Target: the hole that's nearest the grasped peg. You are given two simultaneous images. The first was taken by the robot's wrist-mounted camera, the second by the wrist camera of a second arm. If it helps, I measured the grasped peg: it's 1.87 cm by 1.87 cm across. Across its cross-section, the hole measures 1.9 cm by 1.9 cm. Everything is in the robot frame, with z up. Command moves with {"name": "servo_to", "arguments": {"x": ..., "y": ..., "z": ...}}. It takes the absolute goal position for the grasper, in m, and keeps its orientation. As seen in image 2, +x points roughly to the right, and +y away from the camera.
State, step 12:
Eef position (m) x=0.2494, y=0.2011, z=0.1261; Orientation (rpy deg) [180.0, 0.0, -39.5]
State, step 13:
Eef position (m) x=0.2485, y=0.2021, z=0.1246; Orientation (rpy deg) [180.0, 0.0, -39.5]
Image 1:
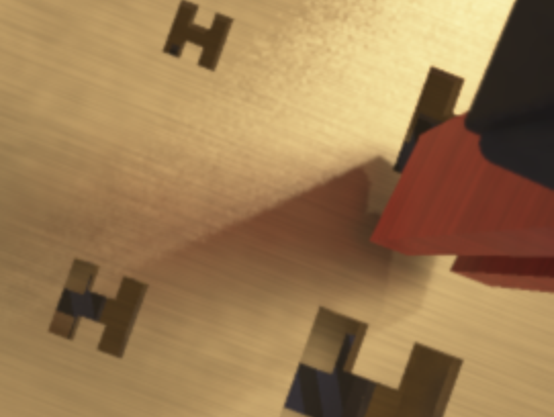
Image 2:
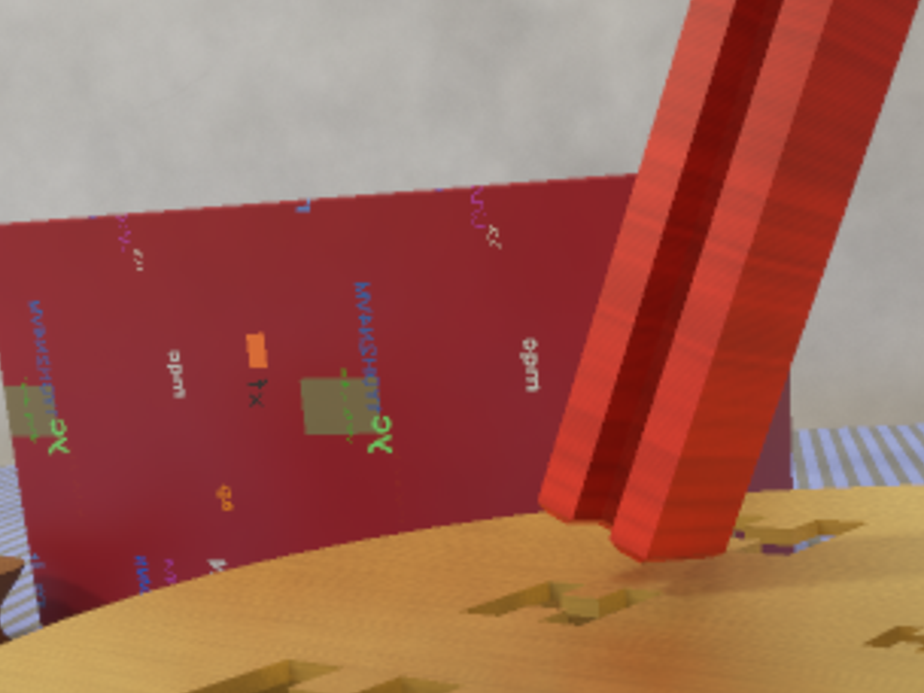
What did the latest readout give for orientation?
[180.0, 0.0, -39.5]
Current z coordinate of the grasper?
0.1246 m
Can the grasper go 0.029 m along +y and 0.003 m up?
{"name": "servo_to", "arguments": {"x": 0.2485, "y": 0.2311, "z": 0.1276}}
